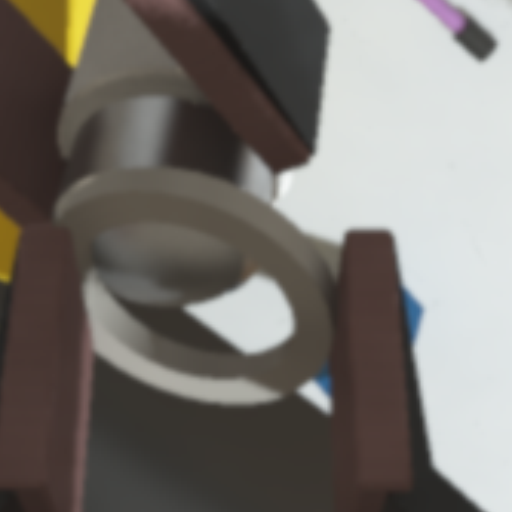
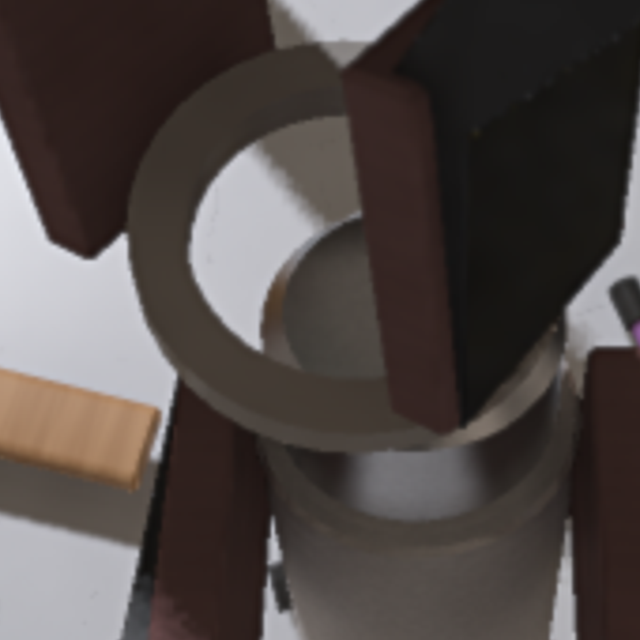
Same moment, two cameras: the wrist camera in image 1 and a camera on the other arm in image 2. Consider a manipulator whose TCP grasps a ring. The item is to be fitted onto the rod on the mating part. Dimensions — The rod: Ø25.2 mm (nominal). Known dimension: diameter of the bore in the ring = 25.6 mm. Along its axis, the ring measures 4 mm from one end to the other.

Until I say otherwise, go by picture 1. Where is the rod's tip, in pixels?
[155, 254]

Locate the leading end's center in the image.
[195, 280]

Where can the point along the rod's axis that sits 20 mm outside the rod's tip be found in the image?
[125, 400]

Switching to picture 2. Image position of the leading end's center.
[353, 252]

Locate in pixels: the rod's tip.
[413, 305]

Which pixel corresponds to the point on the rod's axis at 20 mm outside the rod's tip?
[406, 127]

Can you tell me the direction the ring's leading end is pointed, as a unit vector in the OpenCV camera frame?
[-0.09, 0.36, 0.93]

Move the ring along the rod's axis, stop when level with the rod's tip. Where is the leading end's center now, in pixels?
[355, 280]

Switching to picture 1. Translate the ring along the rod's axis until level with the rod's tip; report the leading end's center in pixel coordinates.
[200, 256]

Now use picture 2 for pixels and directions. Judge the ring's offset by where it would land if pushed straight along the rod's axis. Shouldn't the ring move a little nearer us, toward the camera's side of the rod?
Yes

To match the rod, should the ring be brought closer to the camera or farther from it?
Closer

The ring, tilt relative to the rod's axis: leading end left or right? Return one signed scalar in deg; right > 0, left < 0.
-4

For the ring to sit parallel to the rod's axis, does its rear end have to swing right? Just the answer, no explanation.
No

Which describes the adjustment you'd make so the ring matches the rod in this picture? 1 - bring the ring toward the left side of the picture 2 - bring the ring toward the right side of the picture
2

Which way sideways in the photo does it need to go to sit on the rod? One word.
right

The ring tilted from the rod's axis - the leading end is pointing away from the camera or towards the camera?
Away

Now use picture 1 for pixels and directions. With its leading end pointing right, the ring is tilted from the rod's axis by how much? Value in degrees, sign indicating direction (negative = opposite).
11

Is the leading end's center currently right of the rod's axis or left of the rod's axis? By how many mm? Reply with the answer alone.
Right, 5.2 mm

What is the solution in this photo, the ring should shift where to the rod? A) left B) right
A

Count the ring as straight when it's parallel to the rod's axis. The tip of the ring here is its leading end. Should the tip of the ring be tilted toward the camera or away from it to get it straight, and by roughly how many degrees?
Toward the camera, 4°

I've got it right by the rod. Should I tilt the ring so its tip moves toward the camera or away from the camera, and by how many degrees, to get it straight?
Tip toward the camera, 4°
